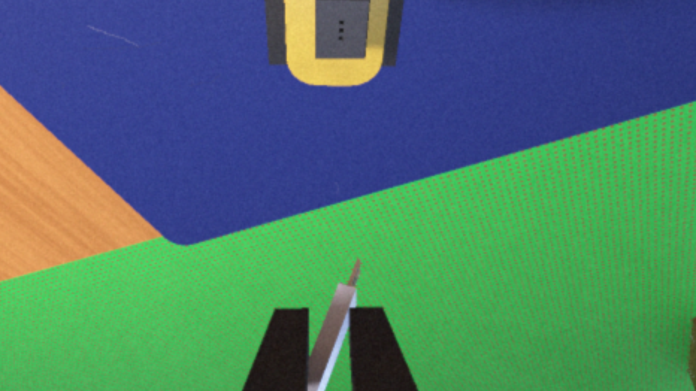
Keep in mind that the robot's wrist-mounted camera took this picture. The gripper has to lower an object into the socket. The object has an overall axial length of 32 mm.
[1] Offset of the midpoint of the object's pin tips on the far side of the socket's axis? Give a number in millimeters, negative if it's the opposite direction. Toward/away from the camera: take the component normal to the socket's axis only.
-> 1.0

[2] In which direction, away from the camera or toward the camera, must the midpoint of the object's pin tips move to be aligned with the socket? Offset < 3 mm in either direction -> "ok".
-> ok

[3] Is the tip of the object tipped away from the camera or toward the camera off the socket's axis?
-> Toward

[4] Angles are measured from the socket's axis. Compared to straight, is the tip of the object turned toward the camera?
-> Yes

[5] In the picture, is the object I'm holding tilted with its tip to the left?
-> No

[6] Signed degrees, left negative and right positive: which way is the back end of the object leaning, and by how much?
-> -21.2°
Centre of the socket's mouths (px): (341, 30)
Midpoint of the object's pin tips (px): (359, 265)
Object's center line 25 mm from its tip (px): (315, 378)
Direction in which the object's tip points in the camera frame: [0.34, -0.81, 0.47]
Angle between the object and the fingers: 39.8 deg

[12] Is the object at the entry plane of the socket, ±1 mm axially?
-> No
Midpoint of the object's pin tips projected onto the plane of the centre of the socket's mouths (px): (347, 33)
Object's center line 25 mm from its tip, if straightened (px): (364, 380)
